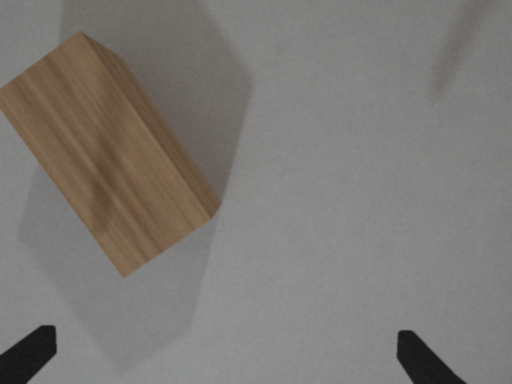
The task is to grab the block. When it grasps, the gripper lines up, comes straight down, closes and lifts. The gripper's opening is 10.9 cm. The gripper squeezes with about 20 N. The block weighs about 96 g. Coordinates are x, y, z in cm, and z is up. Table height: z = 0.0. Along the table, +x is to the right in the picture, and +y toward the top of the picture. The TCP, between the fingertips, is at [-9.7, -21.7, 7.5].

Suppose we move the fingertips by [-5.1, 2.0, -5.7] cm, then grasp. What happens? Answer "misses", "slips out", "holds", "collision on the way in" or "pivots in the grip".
slips out
